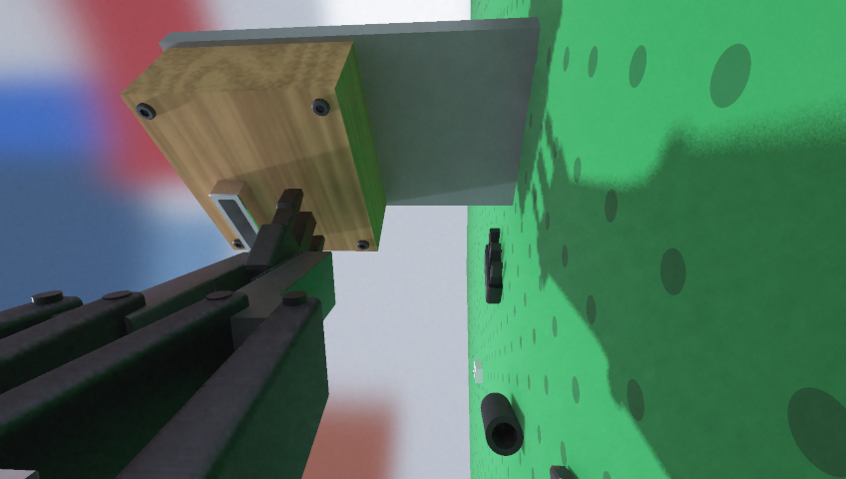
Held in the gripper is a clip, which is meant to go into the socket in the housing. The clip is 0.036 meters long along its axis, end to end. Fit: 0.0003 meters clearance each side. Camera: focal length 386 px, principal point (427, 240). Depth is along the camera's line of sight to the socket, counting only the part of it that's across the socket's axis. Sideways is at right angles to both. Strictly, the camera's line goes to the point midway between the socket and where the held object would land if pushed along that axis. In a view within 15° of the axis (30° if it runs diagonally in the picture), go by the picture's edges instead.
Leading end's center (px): (306, 216)
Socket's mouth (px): (244, 228)
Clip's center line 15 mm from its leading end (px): (296, 248)
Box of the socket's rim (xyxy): [216, 199, 268, 252]
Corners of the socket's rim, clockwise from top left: (216, 199), (234, 199), (268, 252), (253, 252)
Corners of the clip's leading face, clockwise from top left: (284, 189), (301, 188), (325, 240), (310, 240)
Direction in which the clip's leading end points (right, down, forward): [0.04, -0.78, 0.63]
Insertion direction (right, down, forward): [0.06, -0.78, 0.63]
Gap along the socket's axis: 0.2 mm
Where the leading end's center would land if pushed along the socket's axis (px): (306, 216)
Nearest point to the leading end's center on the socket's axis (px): (244, 228)
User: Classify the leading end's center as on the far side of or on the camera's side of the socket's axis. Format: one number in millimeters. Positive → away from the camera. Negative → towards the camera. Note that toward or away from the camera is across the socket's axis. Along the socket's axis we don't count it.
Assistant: -21.3
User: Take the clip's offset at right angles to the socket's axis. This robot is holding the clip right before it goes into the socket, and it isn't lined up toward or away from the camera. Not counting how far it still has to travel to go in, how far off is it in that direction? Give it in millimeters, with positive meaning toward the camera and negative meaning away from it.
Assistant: +21.3 mm
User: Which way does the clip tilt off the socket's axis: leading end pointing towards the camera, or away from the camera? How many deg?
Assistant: Away, 0.6 degrees
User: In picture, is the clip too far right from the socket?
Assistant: Yes
